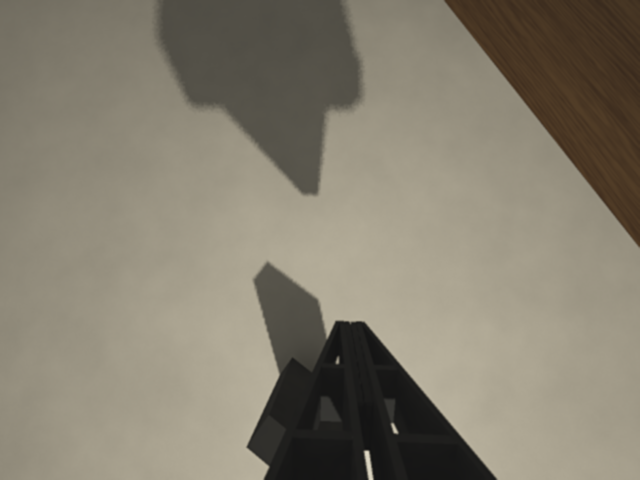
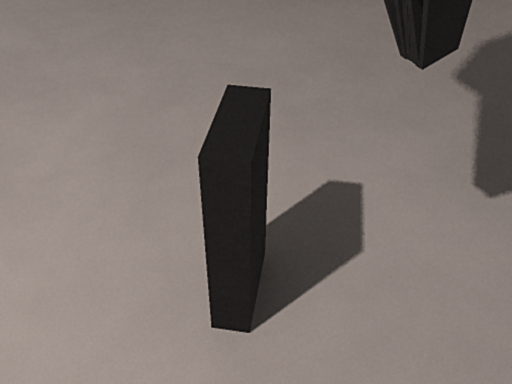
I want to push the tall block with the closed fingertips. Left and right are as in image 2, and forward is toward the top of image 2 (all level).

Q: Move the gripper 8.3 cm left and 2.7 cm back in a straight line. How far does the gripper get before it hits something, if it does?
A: All the way
